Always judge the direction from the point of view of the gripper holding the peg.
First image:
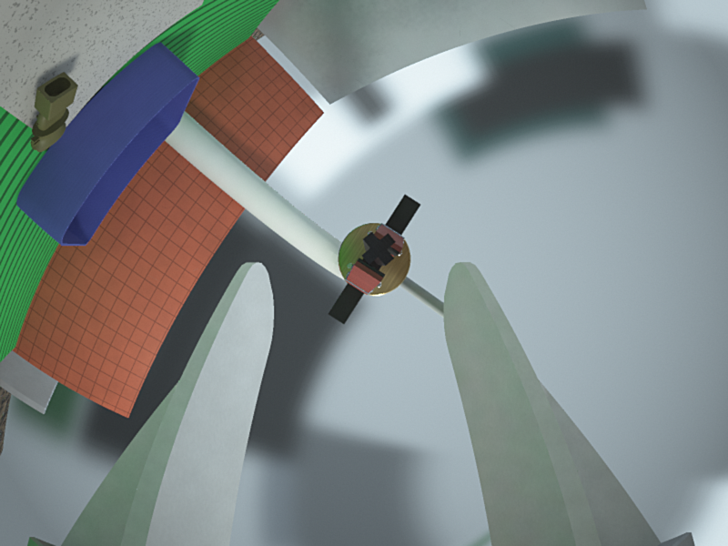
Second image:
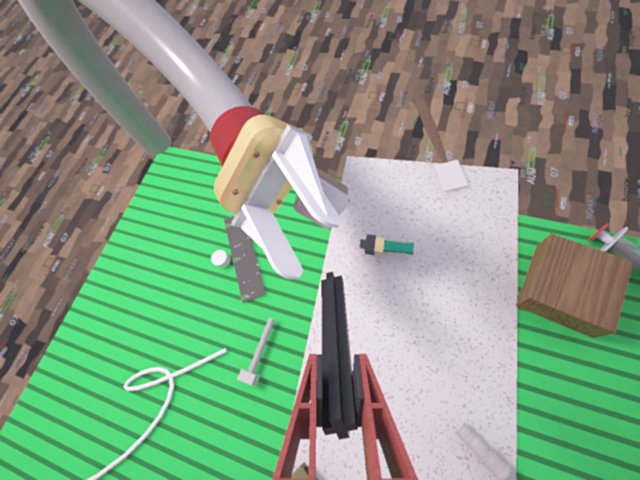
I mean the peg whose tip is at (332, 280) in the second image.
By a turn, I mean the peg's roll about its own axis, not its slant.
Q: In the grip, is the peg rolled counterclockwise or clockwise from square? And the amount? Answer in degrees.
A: Counterclockwise, 17.0°
